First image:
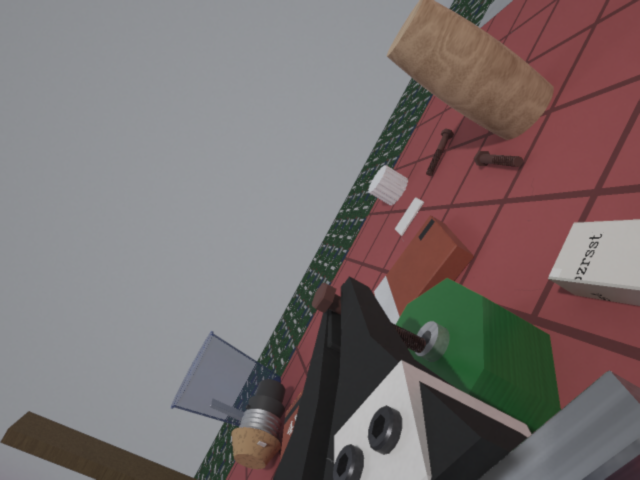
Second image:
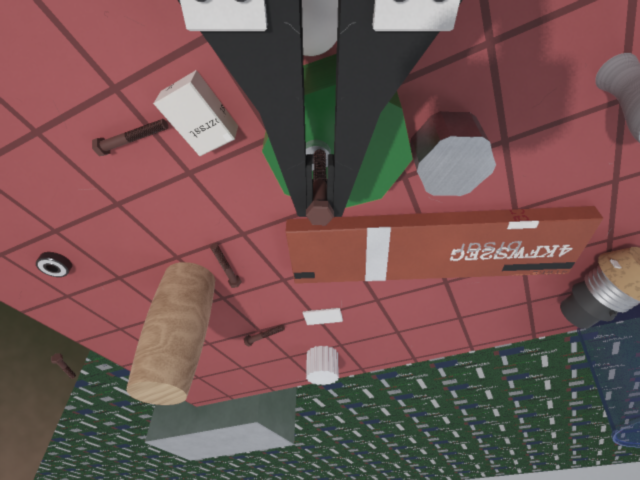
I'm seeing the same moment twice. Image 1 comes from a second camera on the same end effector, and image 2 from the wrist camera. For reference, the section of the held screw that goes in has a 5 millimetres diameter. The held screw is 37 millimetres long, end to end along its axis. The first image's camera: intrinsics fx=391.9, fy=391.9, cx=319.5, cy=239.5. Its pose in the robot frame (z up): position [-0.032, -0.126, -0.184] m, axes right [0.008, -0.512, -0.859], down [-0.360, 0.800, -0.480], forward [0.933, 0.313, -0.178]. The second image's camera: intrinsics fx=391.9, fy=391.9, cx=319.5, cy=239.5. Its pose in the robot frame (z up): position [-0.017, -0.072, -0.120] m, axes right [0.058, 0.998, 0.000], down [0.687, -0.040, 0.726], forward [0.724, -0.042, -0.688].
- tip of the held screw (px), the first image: (421, 346)
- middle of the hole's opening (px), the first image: (425, 338)
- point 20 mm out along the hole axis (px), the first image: (373, 310)
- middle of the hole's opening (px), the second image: (315, 158)
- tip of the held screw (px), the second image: (319, 154)
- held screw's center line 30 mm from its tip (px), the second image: (320, 202)
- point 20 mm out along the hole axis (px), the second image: (315, 191)
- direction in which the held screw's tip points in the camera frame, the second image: [0.00, -0.70, 0.72]
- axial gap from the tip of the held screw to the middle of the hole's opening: 1 mm
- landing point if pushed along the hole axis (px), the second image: (319, 152)
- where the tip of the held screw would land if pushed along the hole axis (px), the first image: (424, 347)
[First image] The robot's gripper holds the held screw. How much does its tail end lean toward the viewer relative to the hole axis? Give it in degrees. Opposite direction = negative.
2
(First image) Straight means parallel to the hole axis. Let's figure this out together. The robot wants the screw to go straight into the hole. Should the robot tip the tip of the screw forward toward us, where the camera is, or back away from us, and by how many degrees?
Forward toward us, 2 degrees.
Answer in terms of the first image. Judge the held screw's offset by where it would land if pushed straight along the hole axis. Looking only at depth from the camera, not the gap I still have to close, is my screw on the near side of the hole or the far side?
It's on the near side.
